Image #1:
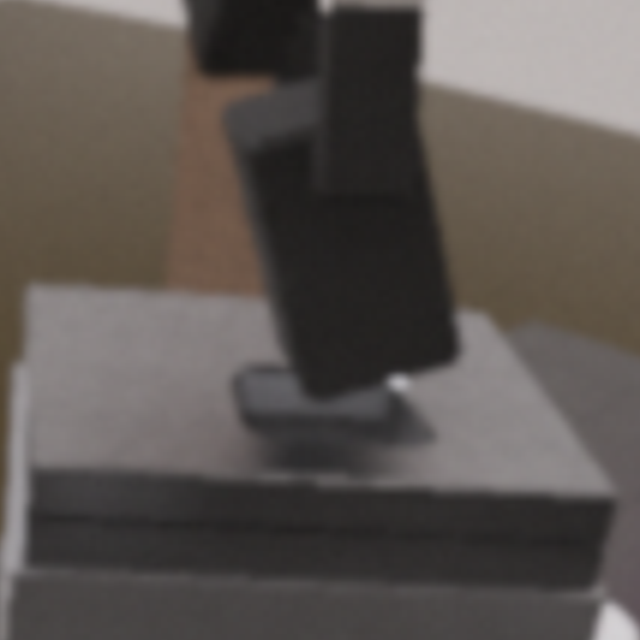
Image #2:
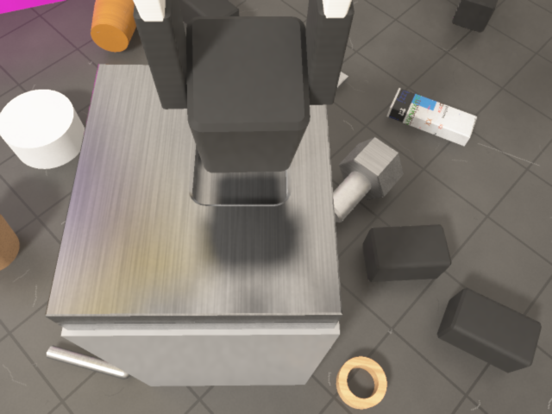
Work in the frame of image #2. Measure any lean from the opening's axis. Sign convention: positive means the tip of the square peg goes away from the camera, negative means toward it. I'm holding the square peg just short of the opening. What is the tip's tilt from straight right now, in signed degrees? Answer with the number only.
19.0
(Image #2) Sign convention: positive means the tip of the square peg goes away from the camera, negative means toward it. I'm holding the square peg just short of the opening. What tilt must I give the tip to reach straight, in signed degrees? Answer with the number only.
-19.0
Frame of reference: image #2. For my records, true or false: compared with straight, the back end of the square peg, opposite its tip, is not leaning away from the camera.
True
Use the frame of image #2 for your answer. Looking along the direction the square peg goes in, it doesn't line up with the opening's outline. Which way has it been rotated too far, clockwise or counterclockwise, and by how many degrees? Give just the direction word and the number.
counterclockwise 2.6
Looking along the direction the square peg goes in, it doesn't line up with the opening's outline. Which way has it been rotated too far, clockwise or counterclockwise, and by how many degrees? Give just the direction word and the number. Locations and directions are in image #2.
counterclockwise 2.6
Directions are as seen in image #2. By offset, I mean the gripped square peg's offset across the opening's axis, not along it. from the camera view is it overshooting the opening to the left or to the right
to the right
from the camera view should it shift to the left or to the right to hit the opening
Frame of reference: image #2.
to the left
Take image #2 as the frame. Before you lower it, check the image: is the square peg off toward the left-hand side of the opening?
No
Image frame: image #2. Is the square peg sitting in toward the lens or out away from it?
out
